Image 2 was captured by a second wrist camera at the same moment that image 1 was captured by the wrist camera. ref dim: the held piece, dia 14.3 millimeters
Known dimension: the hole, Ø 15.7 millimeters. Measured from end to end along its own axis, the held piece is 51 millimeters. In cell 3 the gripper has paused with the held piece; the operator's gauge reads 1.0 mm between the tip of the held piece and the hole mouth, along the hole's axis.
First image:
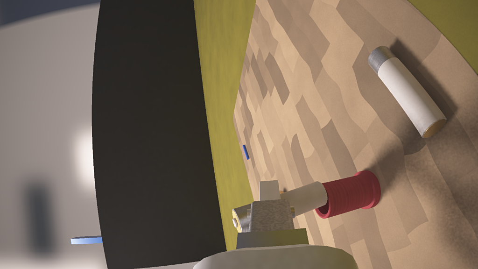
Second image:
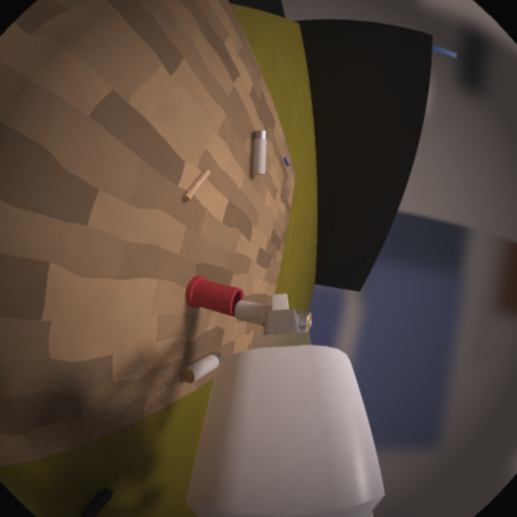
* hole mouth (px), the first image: x=320, y=201
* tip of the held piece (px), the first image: x=320, y=193
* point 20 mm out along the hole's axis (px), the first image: x=289, y=208
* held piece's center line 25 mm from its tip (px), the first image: x=281, y=207
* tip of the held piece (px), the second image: x=239, y=309
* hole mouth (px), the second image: x=237, y=302
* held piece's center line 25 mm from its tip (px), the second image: x=272, y=316
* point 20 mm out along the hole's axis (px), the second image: x=264, y=309
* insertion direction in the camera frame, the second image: [-0.93, -0.15, 0.34]
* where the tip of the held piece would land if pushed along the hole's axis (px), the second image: x=238, y=309
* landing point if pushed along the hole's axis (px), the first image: x=322, y=192

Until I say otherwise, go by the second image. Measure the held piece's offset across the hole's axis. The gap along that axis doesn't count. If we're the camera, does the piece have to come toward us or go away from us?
toward us

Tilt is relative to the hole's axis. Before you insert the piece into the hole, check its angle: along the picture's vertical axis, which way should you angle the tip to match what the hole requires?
Up

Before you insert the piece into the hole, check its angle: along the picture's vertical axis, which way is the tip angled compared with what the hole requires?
Down

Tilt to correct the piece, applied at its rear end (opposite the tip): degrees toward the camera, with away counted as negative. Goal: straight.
-7°

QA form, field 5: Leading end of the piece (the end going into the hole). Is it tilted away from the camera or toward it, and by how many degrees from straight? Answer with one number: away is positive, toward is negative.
7°

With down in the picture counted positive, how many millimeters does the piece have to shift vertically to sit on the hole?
-5 mm

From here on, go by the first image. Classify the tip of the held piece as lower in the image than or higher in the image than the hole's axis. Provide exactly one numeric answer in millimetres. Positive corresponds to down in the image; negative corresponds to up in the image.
-5

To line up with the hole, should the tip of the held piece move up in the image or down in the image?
down
